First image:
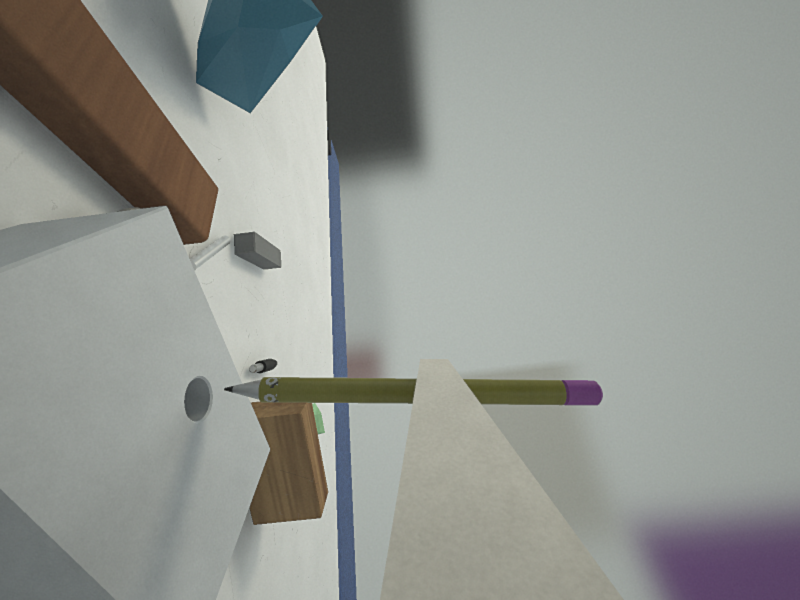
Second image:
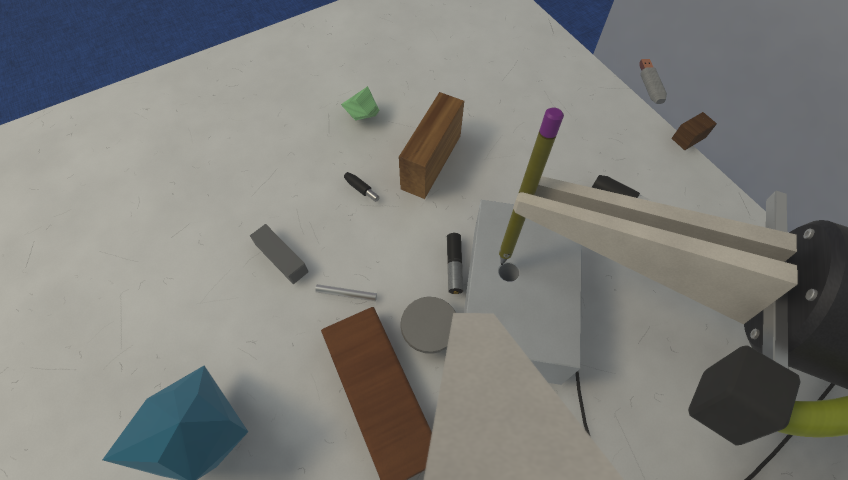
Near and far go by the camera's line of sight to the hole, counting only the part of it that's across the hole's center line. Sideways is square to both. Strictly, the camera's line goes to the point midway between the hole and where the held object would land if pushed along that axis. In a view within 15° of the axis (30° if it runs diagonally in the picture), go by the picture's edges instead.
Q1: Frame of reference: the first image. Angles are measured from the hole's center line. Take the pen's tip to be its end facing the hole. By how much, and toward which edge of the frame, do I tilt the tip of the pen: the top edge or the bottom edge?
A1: 7° toward the bottom edge

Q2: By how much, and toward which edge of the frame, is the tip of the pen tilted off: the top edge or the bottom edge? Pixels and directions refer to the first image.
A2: 7° toward the top edge

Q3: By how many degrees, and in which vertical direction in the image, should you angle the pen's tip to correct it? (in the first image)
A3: 7° down

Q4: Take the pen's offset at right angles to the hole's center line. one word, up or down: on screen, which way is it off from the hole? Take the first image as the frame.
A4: up

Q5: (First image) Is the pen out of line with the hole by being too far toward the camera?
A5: No

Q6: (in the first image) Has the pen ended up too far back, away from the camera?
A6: Yes

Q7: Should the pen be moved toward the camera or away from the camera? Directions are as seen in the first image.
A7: toward the camera

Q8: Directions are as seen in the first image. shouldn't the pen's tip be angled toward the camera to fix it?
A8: no

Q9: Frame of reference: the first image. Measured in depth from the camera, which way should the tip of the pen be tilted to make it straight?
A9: Away from the camera
